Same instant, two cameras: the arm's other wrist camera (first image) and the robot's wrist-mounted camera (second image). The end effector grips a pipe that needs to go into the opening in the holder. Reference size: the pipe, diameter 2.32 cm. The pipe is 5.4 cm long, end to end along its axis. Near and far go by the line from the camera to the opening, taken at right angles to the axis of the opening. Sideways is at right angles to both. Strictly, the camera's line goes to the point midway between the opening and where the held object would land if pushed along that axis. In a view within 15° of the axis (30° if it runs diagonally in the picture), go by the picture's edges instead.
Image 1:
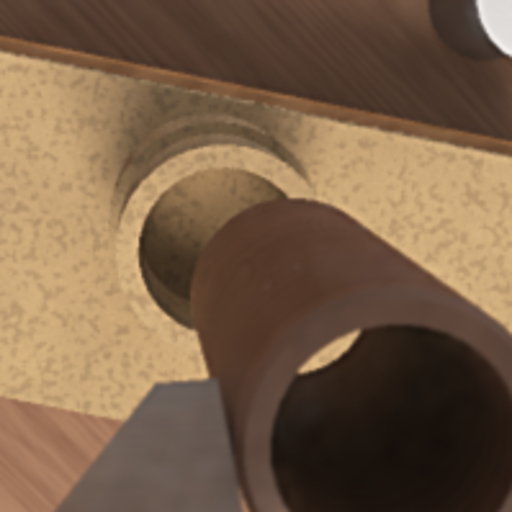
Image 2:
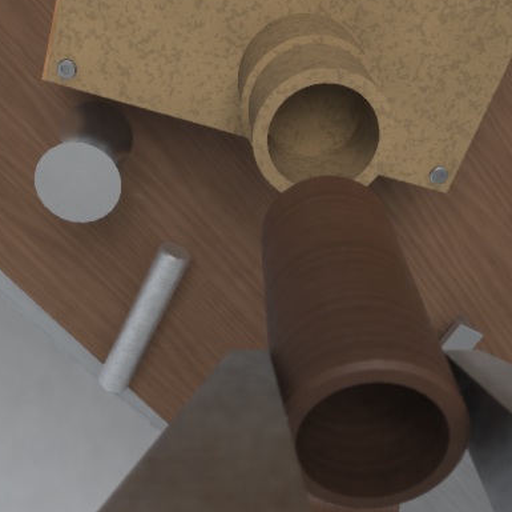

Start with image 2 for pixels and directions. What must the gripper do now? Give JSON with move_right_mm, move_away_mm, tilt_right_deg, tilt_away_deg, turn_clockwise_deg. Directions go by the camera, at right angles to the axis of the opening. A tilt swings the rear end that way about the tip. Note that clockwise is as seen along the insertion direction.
{"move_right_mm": 5.6, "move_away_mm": -0.1, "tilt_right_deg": 1, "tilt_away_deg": 0, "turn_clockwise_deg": 0}
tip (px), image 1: (290, 297)
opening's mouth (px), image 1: (223, 252)
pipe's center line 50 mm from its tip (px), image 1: (384, 430)
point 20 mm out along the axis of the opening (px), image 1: (232, 277)
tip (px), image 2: (325, 235)
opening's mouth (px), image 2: (323, 138)
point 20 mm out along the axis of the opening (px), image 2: (335, 171)
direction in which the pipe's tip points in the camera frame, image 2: [0.03, -0.49, 0.87]
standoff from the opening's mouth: 45.2 mm
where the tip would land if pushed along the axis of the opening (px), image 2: (300, 146)
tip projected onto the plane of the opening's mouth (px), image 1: (256, 236)
